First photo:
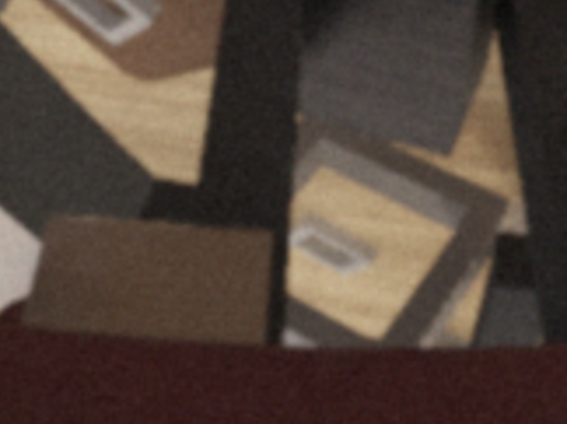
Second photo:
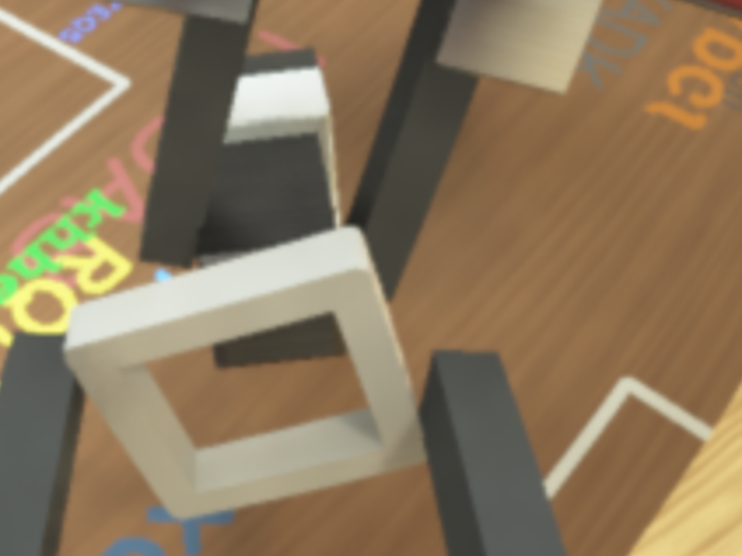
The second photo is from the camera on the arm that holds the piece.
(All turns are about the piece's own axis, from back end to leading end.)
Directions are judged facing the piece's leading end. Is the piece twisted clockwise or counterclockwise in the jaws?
clockwise
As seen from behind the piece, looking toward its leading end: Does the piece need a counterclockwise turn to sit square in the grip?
no
